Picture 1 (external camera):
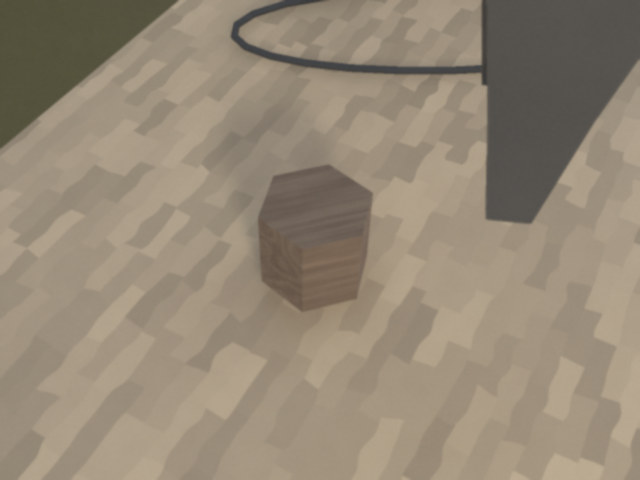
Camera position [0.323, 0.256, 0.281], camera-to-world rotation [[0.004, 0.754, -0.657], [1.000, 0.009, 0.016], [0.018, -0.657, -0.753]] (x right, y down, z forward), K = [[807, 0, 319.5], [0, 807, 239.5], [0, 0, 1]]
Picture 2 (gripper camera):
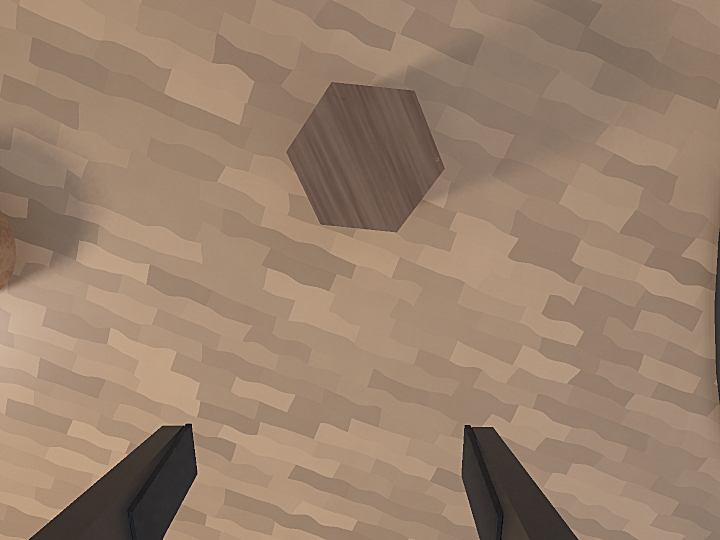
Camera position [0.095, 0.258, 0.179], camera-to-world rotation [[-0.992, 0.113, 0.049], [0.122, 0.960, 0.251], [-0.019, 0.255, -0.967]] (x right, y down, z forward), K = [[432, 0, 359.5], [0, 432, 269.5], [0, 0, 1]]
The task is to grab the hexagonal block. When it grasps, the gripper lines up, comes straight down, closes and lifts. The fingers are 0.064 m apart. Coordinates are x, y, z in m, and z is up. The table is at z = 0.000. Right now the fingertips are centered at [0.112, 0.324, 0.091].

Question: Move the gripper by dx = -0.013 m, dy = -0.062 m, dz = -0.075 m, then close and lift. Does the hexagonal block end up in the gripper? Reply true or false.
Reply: true
